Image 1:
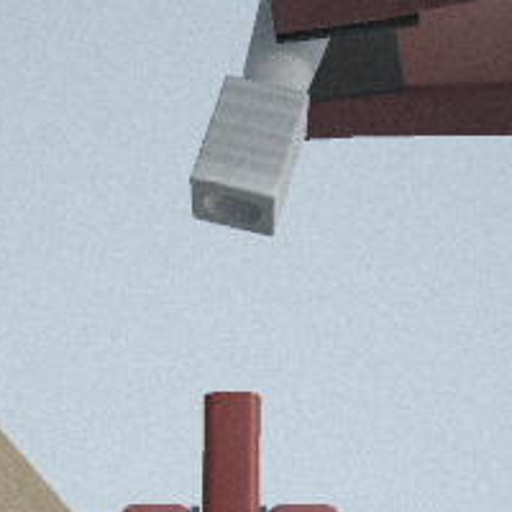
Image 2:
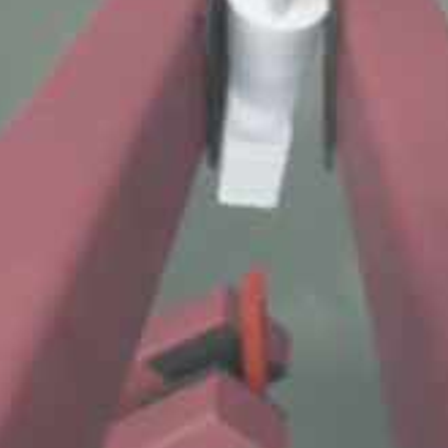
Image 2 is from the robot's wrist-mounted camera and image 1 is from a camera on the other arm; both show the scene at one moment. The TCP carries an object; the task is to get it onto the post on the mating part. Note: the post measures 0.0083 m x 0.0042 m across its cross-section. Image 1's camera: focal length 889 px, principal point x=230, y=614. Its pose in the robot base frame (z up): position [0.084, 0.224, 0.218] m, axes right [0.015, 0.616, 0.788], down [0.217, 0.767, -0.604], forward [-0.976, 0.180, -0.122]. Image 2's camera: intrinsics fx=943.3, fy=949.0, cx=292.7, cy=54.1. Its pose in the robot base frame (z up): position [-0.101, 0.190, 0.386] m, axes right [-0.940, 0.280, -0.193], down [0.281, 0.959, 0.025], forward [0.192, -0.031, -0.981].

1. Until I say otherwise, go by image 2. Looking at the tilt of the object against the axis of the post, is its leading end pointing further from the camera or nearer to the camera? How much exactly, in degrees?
Further, 16 degrees
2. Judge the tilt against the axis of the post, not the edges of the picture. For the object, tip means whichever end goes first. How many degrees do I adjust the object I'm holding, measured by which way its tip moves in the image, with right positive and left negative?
5°
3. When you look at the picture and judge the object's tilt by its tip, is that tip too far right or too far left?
The tip is too far left.
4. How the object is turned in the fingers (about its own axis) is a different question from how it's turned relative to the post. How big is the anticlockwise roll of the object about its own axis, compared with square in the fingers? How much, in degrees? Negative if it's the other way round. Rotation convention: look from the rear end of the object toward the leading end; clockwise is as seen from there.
-1
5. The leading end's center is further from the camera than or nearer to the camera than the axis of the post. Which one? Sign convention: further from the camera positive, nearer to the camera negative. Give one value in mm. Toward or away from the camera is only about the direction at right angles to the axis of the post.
0.2
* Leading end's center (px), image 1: x=232, y=209
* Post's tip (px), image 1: x=232, y=397
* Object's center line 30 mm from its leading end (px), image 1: x=284, y=52
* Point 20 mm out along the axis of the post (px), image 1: x=233, y=268
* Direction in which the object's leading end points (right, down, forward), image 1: [-0.28, 0.93, -0.23]
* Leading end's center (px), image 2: x=250, y=168
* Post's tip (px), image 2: x=253, y=285
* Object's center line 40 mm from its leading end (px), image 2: x=274, y=15
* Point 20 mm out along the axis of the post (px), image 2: x=251, y=210
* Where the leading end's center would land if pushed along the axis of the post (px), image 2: x=253, y=285
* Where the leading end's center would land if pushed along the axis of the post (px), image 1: x=230, y=397
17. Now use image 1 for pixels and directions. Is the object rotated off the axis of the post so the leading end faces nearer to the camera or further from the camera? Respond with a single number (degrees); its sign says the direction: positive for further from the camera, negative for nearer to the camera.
-6
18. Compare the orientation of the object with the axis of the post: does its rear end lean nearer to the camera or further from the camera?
Further
